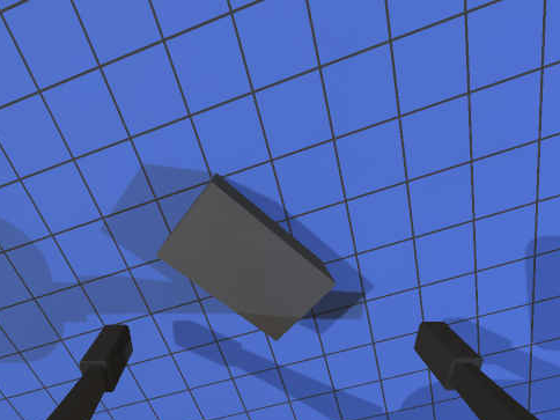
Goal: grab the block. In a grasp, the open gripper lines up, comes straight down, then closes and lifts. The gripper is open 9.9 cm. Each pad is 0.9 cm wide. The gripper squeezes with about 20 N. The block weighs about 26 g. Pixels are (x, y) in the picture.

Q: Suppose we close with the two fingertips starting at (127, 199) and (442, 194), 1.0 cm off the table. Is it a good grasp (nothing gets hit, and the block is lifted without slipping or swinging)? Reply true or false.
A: false
